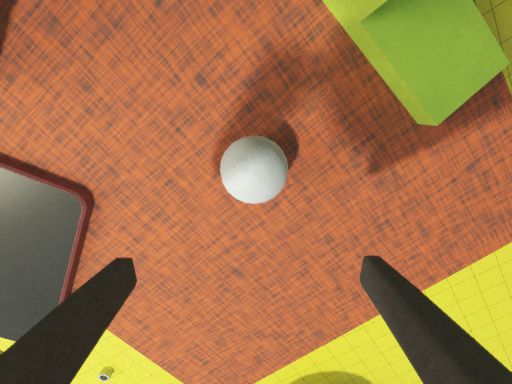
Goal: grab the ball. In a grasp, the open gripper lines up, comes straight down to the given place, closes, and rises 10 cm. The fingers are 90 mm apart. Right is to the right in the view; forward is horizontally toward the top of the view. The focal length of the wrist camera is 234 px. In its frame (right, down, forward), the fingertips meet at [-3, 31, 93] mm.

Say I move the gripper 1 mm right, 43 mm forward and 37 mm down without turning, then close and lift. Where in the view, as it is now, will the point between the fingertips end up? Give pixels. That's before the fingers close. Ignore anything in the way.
[252, 145]

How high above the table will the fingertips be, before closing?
34 mm

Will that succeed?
No.

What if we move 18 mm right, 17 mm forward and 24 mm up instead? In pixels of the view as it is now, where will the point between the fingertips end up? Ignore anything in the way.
[311, 273]

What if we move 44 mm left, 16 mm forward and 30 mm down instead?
[160, 203]

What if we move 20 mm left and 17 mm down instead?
[207, 245]

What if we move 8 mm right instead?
[268, 268]
